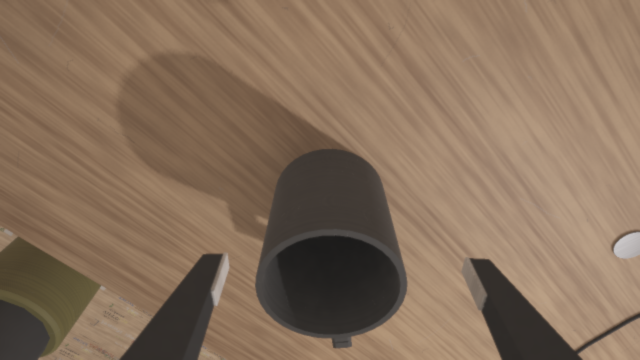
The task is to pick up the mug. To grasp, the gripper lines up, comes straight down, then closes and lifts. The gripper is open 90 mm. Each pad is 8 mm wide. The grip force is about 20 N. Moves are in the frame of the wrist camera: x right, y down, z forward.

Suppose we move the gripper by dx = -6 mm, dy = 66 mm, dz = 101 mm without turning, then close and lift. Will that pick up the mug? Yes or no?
Yes

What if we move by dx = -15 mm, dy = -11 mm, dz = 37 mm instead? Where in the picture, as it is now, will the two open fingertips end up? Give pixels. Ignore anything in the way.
[216, 220] and [402, 224]
